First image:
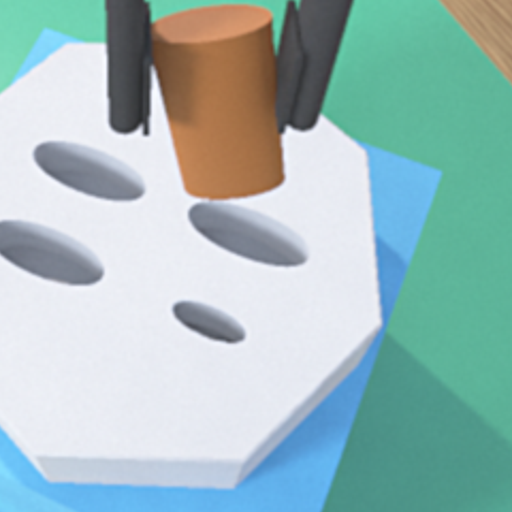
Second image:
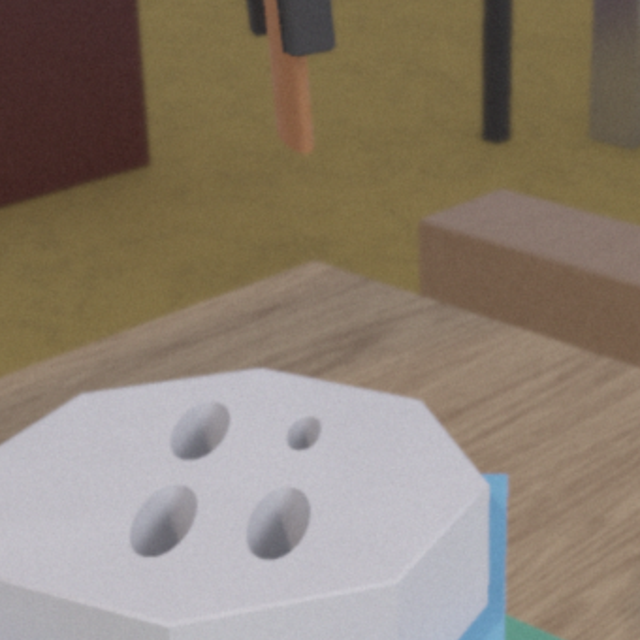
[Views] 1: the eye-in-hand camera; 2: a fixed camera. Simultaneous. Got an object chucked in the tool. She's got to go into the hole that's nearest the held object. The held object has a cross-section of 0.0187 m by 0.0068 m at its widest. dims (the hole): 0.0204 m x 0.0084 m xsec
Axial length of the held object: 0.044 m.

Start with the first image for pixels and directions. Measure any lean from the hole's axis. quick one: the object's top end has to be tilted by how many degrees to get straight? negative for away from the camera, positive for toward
+4°
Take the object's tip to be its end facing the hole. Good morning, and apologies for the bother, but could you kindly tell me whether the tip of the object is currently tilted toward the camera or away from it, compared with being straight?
Toward
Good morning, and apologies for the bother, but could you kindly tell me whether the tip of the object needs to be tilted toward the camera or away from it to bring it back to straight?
Away
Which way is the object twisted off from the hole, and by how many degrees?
Counterclockwise, 26°
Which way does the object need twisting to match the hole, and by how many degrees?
Clockwise, 26°
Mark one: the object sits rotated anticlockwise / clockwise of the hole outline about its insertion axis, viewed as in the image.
anticlockwise
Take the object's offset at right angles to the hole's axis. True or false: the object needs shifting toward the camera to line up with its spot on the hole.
False
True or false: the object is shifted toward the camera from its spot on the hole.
True
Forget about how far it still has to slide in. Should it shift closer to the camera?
No
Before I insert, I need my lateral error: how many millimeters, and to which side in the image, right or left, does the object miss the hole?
1 mm, right
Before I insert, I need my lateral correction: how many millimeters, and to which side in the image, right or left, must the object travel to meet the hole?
1 mm, left
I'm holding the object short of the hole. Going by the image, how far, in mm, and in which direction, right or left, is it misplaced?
1 mm, right
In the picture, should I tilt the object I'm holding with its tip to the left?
Yes
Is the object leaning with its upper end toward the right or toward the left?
Its upper end is leaning toward the left.
